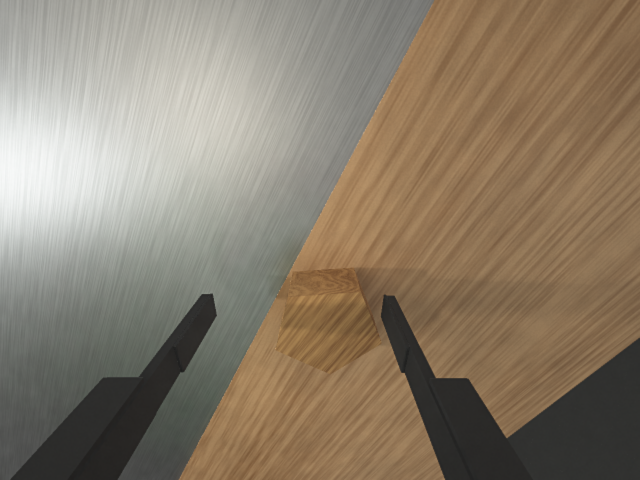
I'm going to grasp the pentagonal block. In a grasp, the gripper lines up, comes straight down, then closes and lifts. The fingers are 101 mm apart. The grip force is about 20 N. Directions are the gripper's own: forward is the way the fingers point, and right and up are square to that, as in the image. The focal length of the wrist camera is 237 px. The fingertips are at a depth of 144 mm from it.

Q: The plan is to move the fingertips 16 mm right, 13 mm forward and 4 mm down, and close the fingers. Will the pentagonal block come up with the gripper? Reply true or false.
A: true

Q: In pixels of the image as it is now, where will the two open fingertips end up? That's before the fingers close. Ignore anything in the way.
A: (248, 297) and (400, 298)
